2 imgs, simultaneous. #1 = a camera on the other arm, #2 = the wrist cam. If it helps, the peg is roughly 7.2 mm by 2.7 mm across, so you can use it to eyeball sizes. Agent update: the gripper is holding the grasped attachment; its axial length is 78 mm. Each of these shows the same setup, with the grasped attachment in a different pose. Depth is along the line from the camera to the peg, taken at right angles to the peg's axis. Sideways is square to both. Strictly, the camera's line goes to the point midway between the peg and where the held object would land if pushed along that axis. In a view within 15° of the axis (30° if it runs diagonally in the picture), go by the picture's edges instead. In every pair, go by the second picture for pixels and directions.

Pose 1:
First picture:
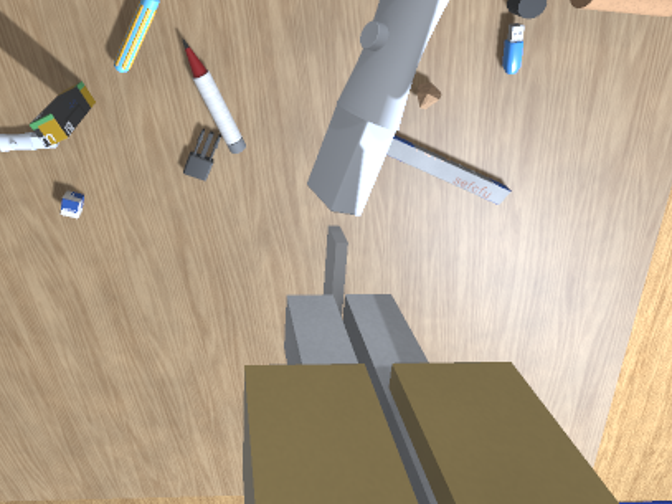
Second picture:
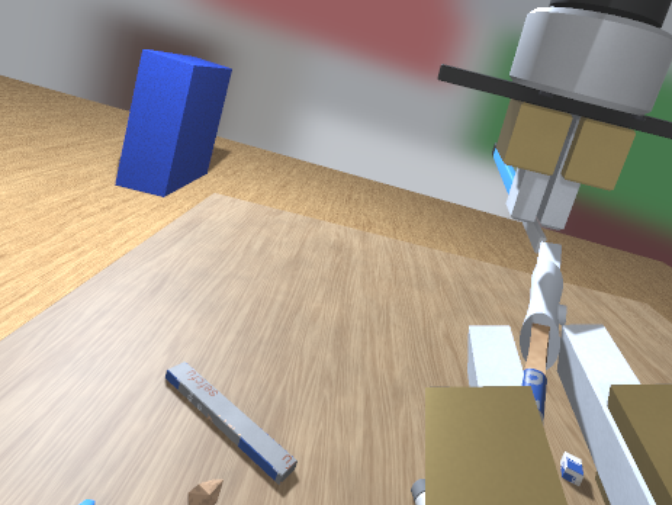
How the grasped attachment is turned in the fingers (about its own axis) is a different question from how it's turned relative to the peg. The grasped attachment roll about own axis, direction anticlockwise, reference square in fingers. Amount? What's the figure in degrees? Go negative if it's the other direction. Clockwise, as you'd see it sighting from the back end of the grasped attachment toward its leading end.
-1
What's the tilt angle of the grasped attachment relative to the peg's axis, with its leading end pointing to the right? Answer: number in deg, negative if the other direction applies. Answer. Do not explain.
14
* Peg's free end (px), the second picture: (540, 245)
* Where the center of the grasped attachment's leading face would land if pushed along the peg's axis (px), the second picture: (544, 246)

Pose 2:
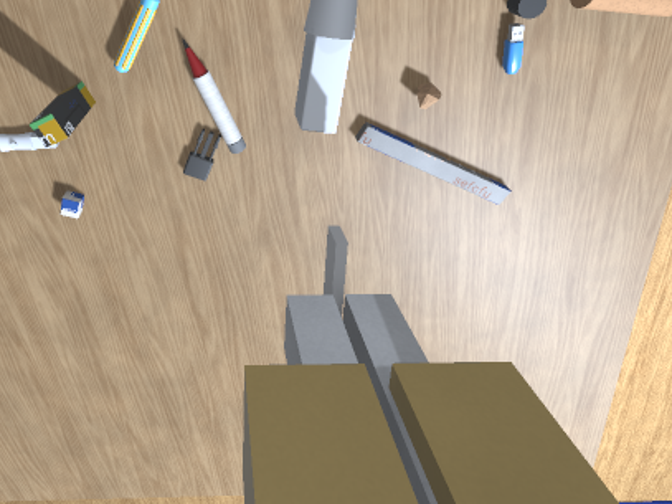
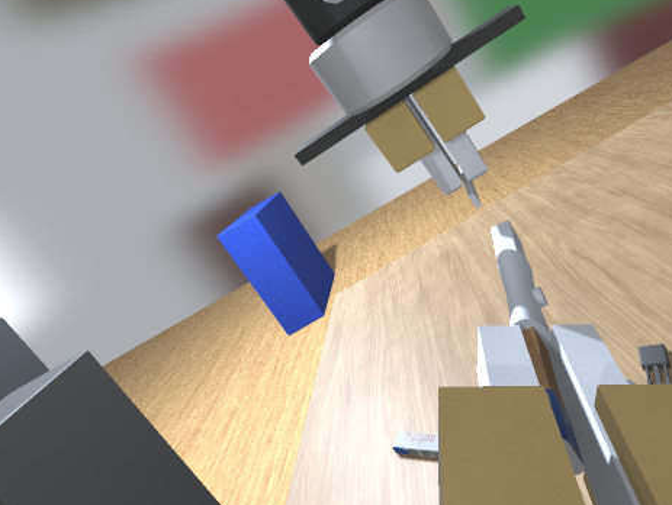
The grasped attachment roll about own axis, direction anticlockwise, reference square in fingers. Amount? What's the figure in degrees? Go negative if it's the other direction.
29
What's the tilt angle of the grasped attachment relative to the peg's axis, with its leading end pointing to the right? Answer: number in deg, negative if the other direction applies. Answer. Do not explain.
6
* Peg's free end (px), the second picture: (475, 201)
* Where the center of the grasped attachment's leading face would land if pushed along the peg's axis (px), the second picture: (493, 206)

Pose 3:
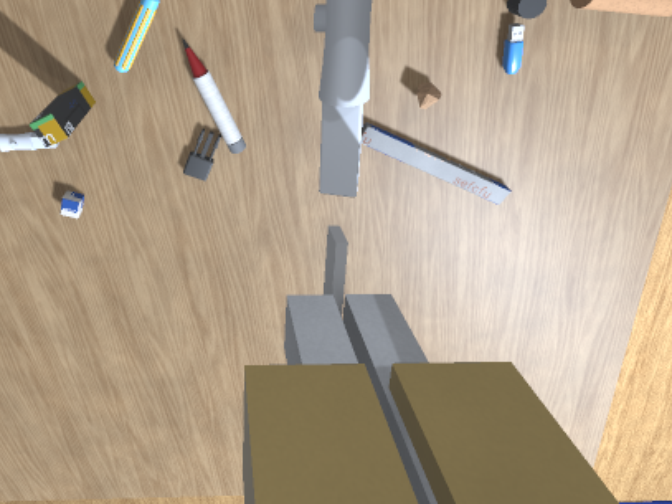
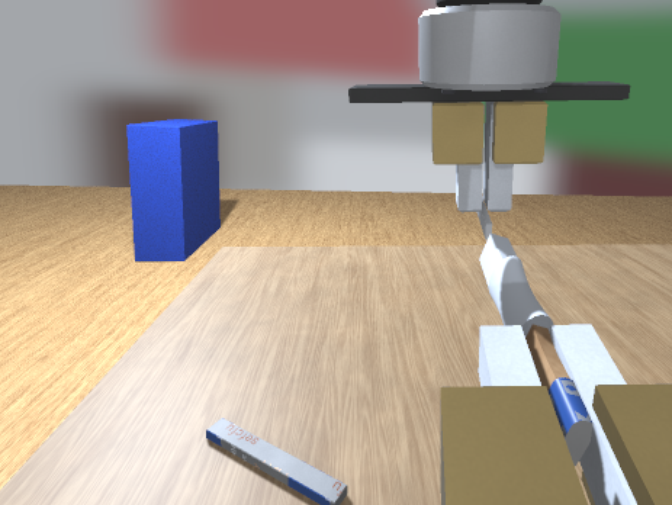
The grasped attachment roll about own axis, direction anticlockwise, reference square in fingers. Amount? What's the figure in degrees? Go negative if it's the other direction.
-20
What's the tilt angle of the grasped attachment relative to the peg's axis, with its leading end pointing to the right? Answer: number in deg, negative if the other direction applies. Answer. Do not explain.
-2
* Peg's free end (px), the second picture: (488, 231)
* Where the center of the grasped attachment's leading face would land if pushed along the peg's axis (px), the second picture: (488, 234)

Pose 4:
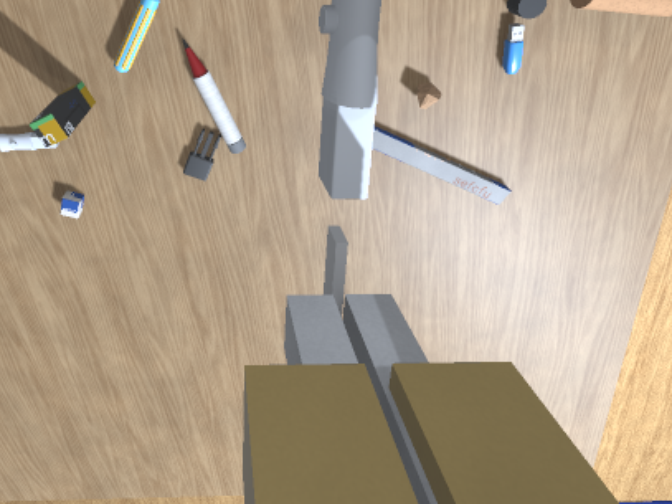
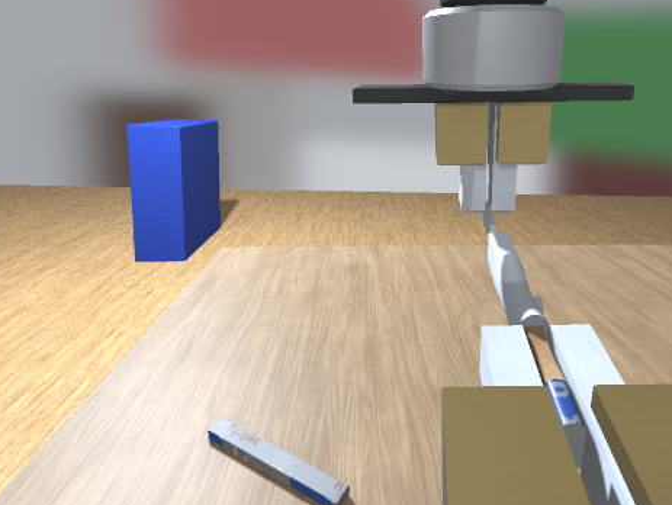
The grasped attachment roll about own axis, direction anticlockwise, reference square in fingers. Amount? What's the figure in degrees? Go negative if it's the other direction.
0
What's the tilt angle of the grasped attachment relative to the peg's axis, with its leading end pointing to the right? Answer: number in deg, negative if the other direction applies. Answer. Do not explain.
0
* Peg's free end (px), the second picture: (492, 232)
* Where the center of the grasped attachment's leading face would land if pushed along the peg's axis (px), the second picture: (492, 232)
